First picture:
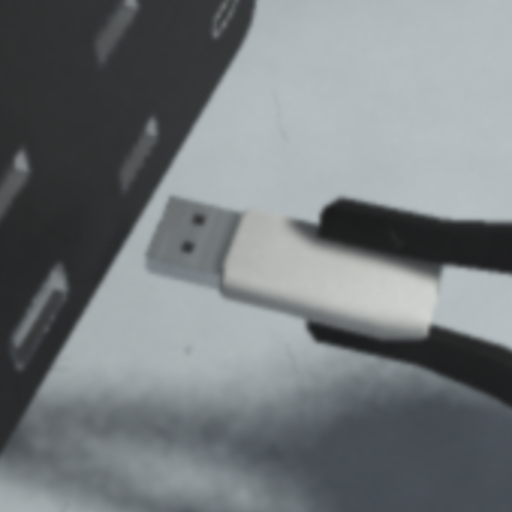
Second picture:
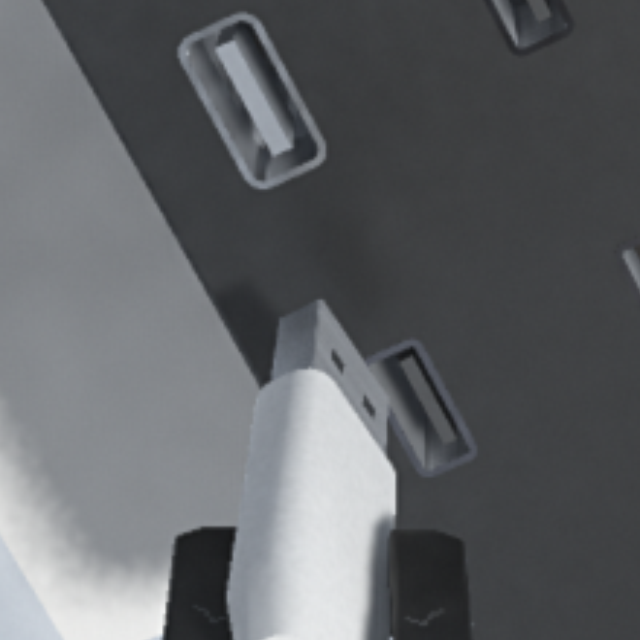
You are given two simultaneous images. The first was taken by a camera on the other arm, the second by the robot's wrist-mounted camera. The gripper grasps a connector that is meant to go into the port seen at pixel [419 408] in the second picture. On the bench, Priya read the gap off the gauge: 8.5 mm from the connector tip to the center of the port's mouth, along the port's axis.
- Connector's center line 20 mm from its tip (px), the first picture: (284, 264)
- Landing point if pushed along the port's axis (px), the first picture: (108, 219)
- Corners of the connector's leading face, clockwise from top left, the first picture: (170, 194), (172, 212), (146, 273), (144, 255)

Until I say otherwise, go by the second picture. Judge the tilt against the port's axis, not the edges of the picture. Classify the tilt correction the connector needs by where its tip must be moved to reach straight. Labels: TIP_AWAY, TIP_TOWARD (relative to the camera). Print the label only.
TIP_AWAY
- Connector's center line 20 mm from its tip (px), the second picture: (321, 497)
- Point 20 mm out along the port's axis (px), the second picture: (420, 522)
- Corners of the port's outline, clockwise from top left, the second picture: (367, 365), (413, 344), (471, 451), (425, 471)
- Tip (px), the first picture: (158, 233)
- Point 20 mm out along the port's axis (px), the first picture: (257, 185)
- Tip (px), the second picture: (334, 358)

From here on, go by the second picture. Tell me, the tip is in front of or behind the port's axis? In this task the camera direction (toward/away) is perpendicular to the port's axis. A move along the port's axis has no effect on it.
In front

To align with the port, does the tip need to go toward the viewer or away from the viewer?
Away
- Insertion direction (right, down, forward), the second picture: [0.03, -0.26, 0.96]
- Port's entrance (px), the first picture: (138, 153)

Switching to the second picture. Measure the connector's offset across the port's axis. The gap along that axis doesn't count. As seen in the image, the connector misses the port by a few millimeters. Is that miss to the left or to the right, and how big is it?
To the left, 8.0 mm

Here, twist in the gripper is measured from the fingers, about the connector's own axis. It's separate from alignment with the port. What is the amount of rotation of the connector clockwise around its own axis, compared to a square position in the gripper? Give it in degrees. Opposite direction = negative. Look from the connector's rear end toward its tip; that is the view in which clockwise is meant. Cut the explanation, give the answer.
-32
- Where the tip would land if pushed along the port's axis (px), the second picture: (337, 315)
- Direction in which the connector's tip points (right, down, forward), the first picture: [-0.96, -0.25, 0.15]
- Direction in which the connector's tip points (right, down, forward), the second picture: [0.05, -0.37, 0.93]
